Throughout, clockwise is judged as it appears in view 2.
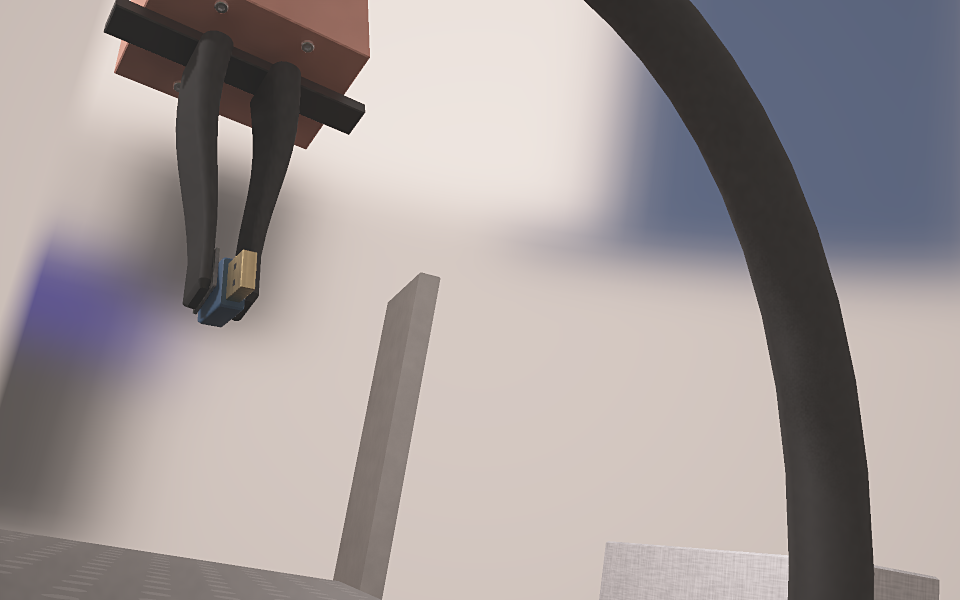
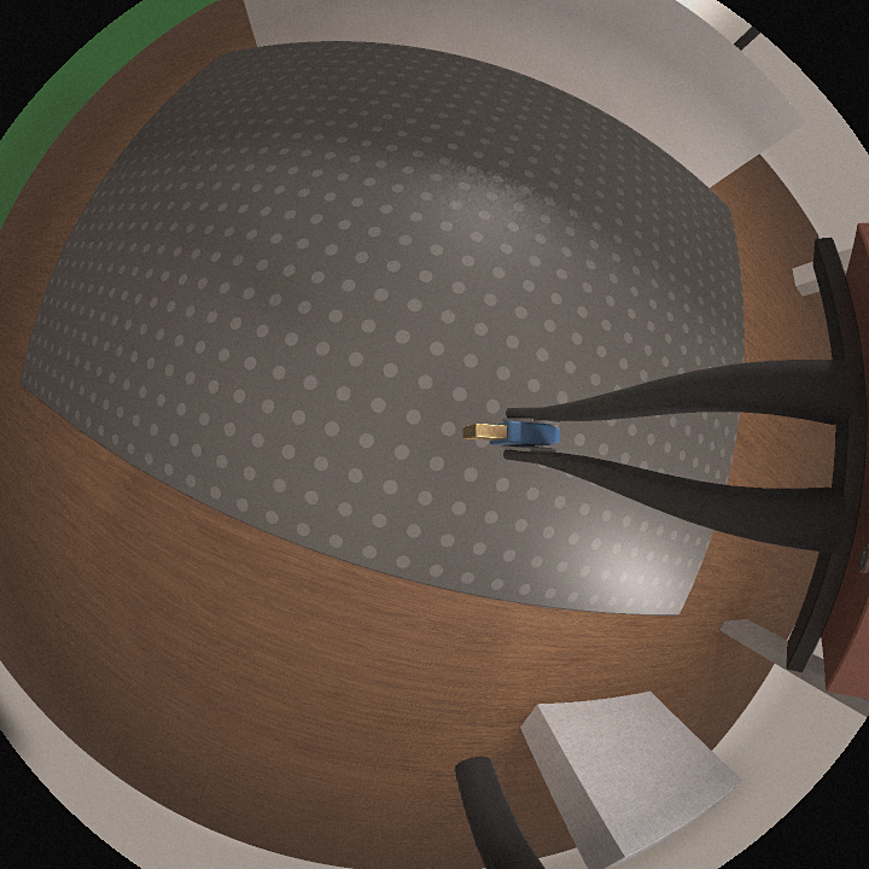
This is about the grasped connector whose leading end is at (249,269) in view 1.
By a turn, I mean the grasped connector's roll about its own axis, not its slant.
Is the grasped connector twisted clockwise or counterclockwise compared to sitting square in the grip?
counterclockwise
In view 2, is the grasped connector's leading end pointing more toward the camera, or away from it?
toward
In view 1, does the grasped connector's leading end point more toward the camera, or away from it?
toward
